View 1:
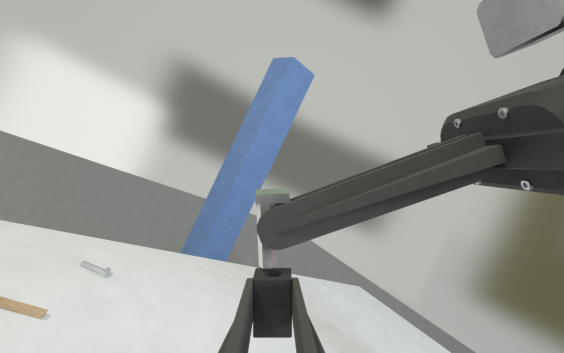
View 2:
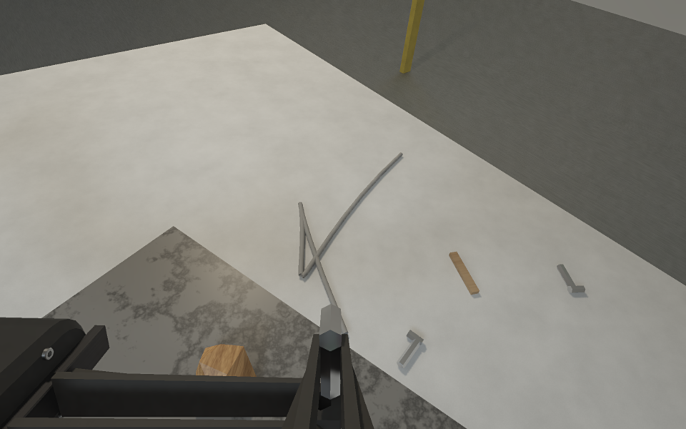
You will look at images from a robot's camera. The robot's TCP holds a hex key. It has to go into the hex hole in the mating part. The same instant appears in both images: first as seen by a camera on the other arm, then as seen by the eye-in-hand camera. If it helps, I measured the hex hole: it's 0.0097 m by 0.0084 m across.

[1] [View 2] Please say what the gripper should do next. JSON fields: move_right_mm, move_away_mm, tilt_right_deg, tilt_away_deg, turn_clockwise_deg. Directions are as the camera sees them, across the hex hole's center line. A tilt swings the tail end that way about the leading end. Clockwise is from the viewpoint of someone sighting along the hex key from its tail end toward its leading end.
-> {"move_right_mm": -3.8, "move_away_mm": -2.5, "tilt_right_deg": 1, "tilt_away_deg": -2, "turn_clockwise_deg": 0}
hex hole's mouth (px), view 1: (272, 273)
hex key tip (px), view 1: (268, 266)
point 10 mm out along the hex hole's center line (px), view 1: (272, 253)
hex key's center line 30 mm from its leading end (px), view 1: (265, 207)
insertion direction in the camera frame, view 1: [0.00, 1.00, 0.03]
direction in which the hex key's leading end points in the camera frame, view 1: [0.04, 1.00, 0.05]
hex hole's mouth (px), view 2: (320, 400)
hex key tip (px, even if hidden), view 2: (330, 391)
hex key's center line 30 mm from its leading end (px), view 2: (330, 330)
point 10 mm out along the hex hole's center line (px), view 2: (321, 381)
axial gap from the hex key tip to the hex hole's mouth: 2 mm
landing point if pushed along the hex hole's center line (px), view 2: (330, 395)
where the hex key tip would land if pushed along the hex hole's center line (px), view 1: (268, 271)
